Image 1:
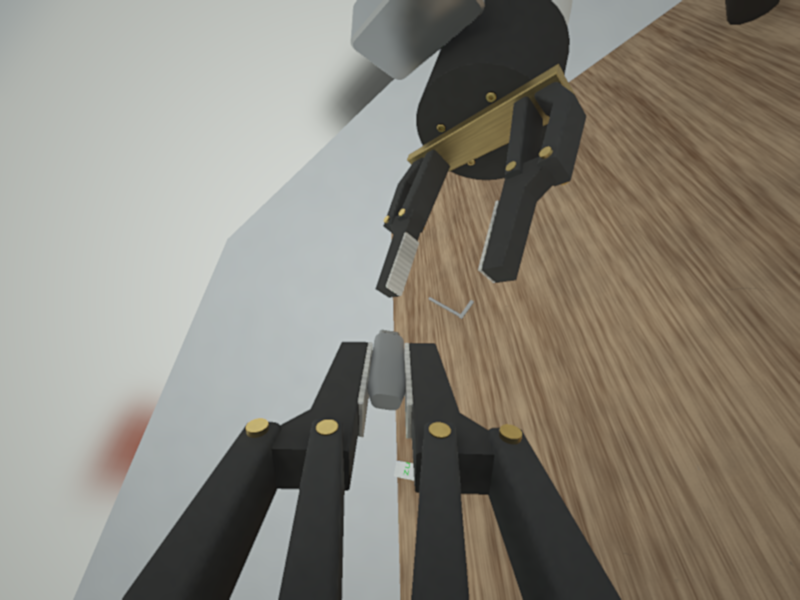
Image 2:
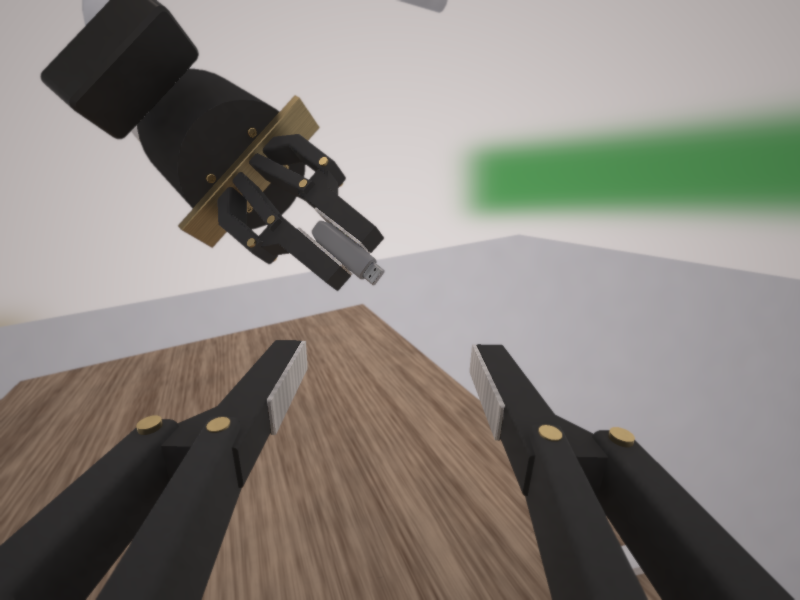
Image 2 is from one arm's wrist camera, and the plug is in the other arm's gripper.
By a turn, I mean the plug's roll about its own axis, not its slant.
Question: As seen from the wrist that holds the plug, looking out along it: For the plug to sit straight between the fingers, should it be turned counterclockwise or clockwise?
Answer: counterclockwise
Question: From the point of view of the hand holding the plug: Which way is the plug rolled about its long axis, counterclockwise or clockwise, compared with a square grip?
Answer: clockwise
